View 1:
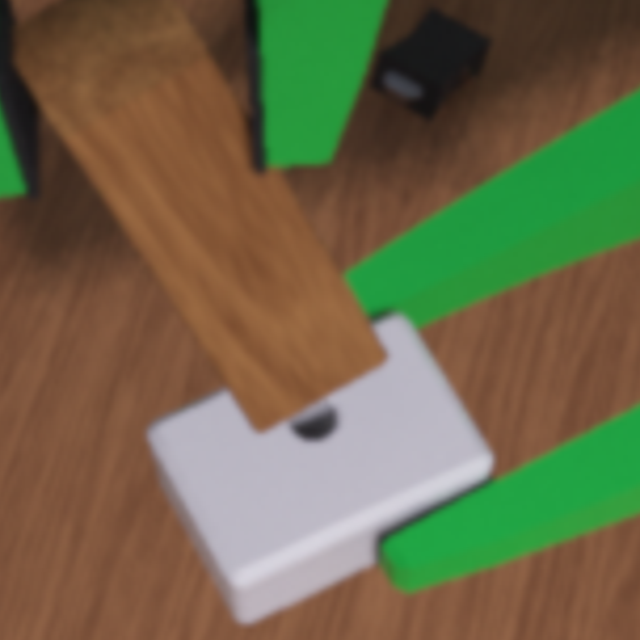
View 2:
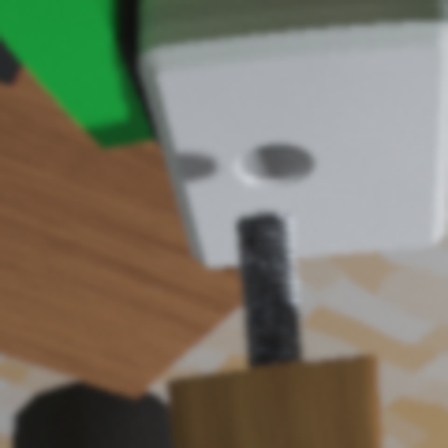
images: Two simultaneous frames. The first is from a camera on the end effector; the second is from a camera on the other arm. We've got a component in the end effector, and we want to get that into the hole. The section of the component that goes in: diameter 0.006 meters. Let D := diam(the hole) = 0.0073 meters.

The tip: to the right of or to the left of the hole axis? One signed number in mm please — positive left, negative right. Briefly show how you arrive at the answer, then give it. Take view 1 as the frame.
Tip at (315, 384), hole at (312, 416)
Gap along the axis ≈ 7.3 mm
Pushed straight in, it lands at (315, 406)
Its miss has a component of 2.8 px right
Scale that way ≈ 6.93 px/mm
Offset = 2.8 / 6.93 = 0.4 mm
=> -0.4
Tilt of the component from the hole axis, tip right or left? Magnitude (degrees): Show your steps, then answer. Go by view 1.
Tip at (315, 384)
50 mm back along its center line: (228, 242)
If it were straight, that would be at (315, 193)
The difference has a component of 86.6 px left
At about 9.04 px/mm, that's 86.6 / 9.04 = 9.6 mm
Its tail end leans asin(9.6 / 50) = 11° that way, so its tip points right
=> 11° right
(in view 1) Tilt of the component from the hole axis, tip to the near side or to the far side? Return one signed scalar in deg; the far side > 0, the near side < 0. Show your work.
Tip at (315, 384)
50 mm back along its center line: (228, 242)
If it were straight, that would be at (315, 193)
The difference has a component of 41.4 px to the near side
At about 7.16 px/mm, that's 41.4 / 7.16 = 5.8 mm
Its tail end leans asin(5.8 / 50) = 7° that way, so its tip points to the far side
=> 7
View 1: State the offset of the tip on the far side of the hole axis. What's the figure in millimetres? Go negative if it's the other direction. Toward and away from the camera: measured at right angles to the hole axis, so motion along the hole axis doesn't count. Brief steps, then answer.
View 1: tip at (315, 384), hole at (312, 416)
View 2: tip at (263, 219), hole at (274, 165)
Let g be the gap along the axis, d the offset away from view 1's camera, and s the offset to the right in view 1
s ≈ 0.4 mm
In view 1 it looks 4.7 mm out along the axis: 0.43 g + 0.9 d = 4.7
In view 2 it looks 5.5 mm out along the axis: 0.83 g - 0.22 d - 0.51 s = 5.5
Solving: g = 7.3 mm, d = 1.7 mm
=> 1.7
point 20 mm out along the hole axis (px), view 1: (312, 354)
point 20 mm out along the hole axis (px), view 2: (283, 329)
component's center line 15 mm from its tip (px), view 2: (275, 356)
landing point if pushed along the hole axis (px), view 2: (261, 161)
